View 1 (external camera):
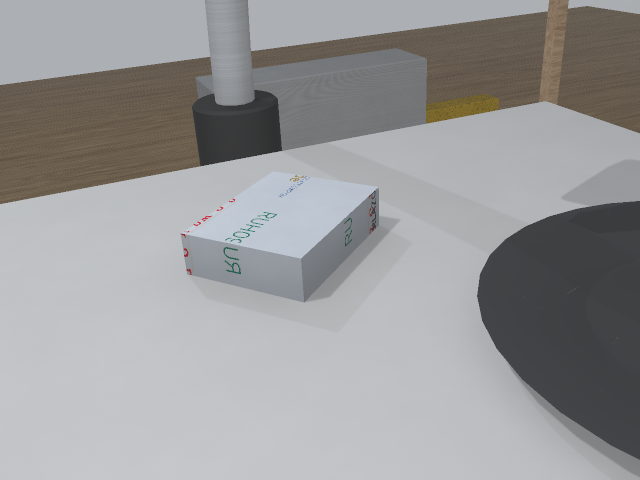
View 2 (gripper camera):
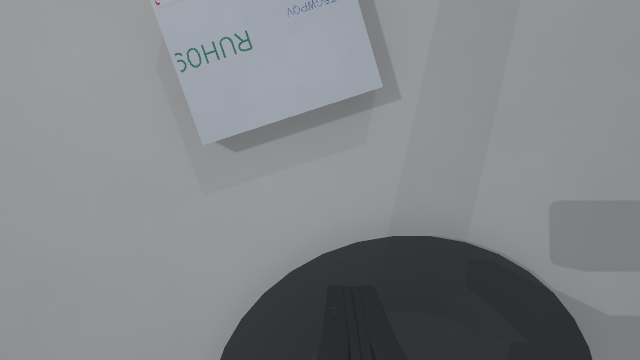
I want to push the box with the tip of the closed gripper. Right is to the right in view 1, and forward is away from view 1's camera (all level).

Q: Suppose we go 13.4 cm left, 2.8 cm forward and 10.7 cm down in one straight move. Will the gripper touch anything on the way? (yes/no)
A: no
